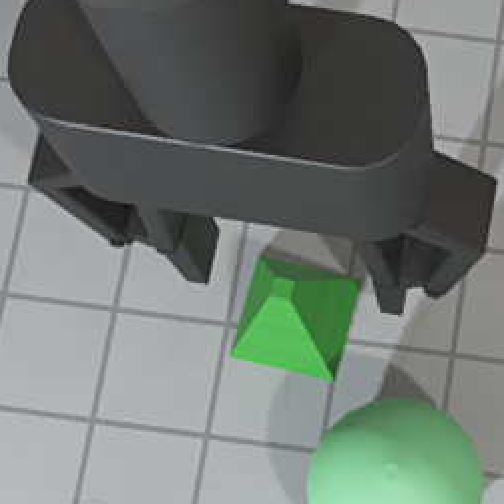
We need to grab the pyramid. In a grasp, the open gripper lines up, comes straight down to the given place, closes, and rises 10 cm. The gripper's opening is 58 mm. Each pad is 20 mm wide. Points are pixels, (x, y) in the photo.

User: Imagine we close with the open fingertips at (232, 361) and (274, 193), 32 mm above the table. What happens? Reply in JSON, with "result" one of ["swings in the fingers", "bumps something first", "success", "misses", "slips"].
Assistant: {"result": "success"}
